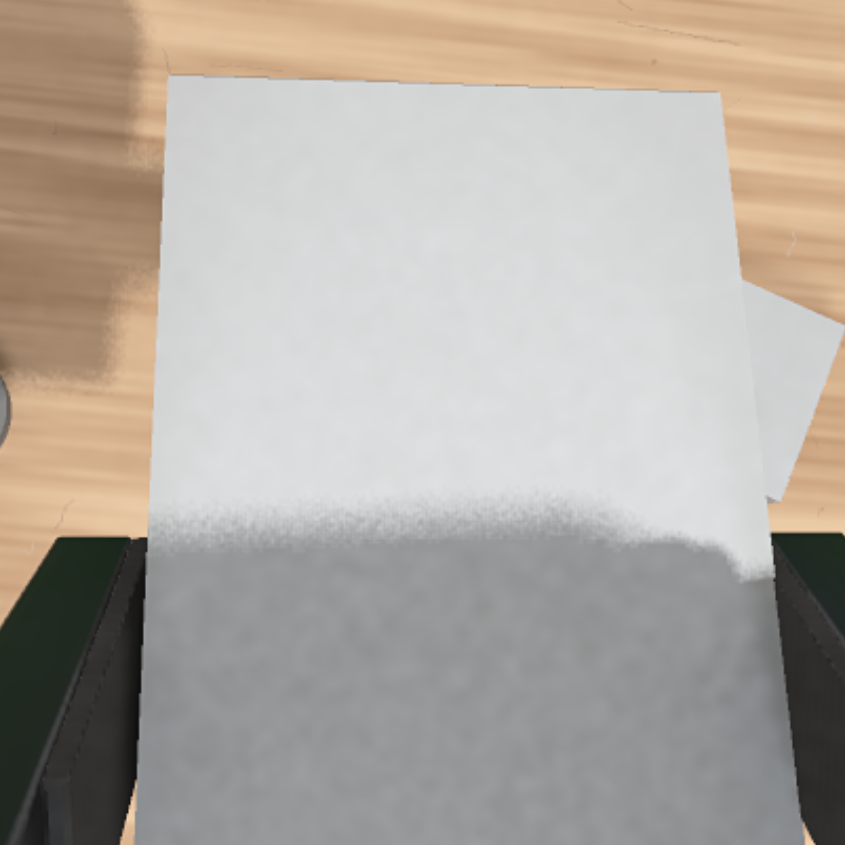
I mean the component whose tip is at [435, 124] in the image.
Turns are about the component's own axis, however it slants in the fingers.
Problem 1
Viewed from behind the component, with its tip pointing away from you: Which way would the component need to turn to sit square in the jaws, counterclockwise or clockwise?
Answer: Counterclockwise

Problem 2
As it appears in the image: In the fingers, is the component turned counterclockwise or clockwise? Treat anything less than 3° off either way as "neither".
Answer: Clockwise

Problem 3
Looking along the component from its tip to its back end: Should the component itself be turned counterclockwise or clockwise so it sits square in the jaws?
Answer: Clockwise
